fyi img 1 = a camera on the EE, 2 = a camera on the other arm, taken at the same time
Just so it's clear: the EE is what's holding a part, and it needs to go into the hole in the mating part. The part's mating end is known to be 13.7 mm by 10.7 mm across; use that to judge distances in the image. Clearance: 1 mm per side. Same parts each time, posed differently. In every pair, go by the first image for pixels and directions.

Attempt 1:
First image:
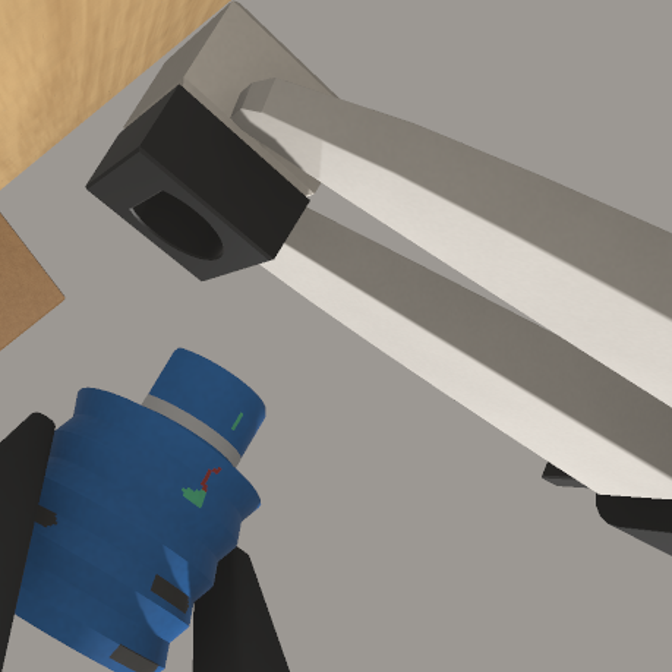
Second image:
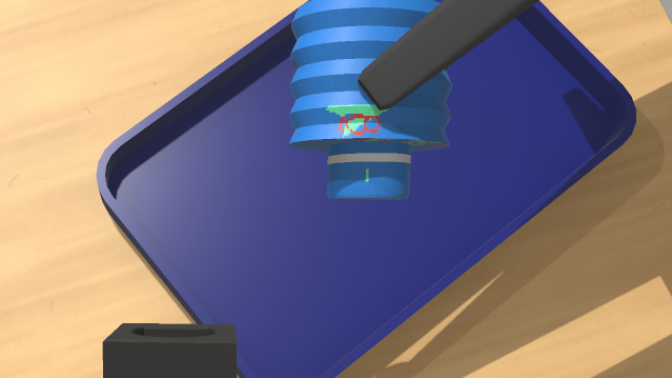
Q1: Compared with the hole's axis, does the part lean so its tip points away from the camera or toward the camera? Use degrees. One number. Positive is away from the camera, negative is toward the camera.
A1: 0

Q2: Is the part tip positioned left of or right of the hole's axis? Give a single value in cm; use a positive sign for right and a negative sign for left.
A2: 1.4

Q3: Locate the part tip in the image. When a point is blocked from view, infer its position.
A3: [211, 380]

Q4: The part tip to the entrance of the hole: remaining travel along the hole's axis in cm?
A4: 2.4 cm

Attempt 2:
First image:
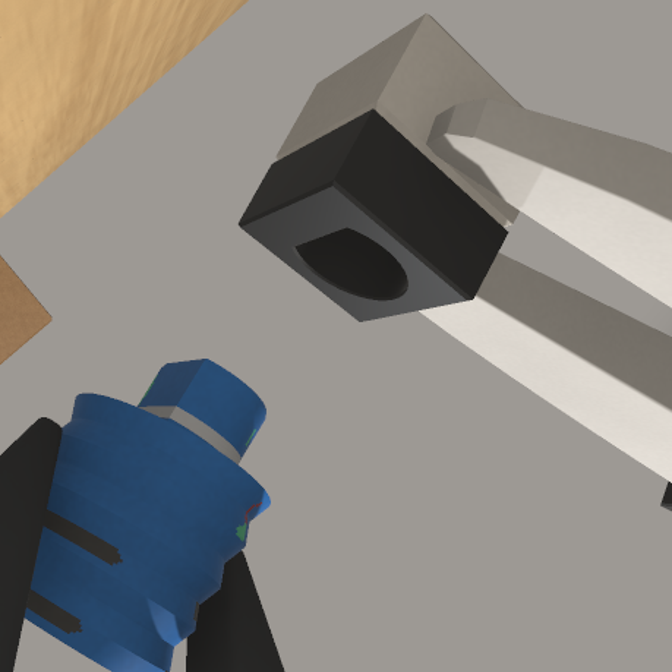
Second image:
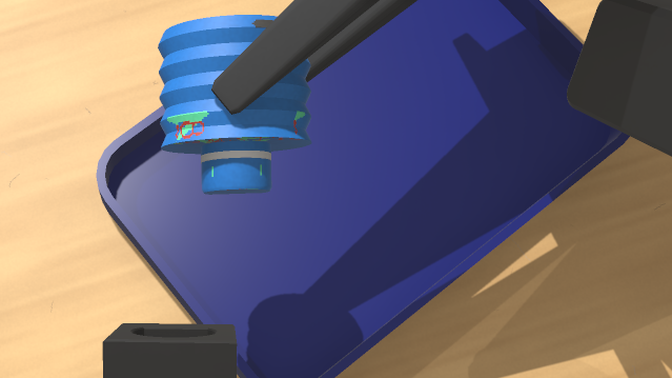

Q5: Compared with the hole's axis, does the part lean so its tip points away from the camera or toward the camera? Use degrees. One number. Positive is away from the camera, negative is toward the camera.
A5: -1

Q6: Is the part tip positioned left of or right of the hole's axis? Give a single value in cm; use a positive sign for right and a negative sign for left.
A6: -0.7

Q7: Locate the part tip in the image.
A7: [212, 381]

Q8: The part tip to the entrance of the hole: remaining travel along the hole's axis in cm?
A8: 2.6 cm
